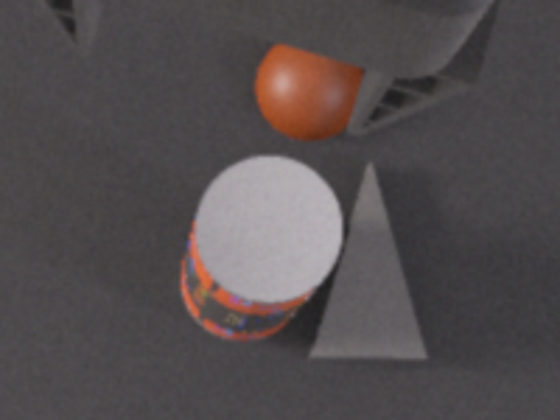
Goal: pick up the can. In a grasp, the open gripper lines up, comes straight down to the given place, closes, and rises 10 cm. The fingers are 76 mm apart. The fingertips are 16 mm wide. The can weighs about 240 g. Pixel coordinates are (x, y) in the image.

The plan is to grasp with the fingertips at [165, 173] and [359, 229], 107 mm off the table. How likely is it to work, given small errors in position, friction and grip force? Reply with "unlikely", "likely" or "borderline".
borderline
